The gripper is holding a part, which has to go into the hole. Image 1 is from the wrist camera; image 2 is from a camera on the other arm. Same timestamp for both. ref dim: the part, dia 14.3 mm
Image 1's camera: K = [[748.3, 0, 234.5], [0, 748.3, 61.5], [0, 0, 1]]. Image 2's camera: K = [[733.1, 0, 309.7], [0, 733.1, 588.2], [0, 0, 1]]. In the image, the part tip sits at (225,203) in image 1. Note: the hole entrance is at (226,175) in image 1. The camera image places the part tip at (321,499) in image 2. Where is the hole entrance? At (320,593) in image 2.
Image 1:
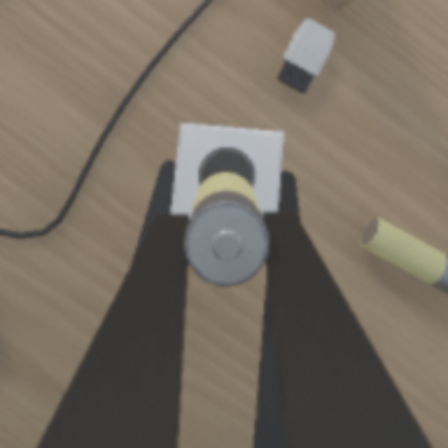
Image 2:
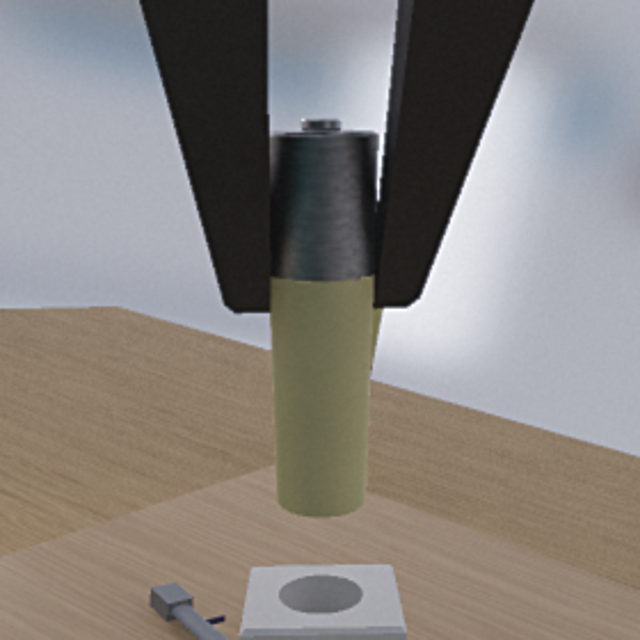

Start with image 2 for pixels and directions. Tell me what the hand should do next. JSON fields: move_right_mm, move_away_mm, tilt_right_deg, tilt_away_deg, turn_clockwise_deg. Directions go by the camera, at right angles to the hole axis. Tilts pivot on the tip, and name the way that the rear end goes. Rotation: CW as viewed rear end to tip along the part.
{"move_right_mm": -0.3, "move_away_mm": 6.5, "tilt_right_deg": -1, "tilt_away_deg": 6, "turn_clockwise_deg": 0}

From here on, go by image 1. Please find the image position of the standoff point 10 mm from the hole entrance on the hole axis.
(226,175)

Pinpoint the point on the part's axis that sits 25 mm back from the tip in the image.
(226,220)

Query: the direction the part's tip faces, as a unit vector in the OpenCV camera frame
[-0.02, 0.05, 1.00]

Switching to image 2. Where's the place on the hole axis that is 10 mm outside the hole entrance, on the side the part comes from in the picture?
(319,542)

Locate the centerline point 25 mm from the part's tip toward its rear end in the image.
(321,339)

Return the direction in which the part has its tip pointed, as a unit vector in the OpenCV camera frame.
[0.01, 0.84, 0.55]

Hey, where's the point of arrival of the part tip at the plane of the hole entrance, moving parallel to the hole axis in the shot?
(323,610)

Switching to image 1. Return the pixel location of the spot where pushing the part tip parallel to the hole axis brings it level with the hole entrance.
(225,200)
